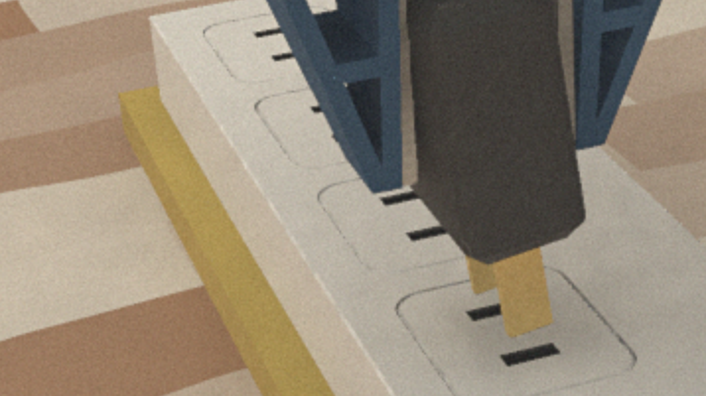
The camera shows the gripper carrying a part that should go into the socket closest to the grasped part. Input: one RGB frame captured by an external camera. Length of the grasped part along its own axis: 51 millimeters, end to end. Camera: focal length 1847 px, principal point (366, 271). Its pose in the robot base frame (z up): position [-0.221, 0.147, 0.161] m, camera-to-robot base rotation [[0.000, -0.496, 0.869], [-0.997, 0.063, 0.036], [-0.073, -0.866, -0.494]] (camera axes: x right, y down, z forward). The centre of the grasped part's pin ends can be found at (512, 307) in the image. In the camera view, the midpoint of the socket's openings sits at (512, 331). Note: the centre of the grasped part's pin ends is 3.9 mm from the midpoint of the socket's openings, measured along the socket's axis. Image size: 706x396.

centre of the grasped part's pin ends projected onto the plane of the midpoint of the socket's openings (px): (513, 332)
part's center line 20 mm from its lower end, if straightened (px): (506, 177)
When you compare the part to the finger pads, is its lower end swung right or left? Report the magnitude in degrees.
7° right
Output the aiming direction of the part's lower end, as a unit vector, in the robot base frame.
[0.03, -0.12, -0.99]
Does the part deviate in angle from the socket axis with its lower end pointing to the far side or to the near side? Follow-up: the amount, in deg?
2° to the far side
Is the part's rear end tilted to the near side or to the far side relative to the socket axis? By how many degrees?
2° to the near side
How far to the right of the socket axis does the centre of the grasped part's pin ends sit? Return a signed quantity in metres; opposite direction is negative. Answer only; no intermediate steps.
0.000
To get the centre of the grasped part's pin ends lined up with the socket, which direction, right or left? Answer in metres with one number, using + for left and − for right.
0.000
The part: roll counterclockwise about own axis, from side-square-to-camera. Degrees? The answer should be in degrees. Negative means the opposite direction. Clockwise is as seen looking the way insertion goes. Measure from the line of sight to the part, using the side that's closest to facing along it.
16
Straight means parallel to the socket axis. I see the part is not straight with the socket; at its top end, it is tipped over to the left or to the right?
It is tipped to the left.
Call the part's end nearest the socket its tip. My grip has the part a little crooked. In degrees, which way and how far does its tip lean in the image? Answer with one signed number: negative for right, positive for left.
-7°
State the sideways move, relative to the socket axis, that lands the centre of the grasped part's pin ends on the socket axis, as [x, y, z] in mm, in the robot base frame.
[0.2, 0.1, 0.0]
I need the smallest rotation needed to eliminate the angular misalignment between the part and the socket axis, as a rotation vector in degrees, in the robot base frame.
[7, 2, 0]
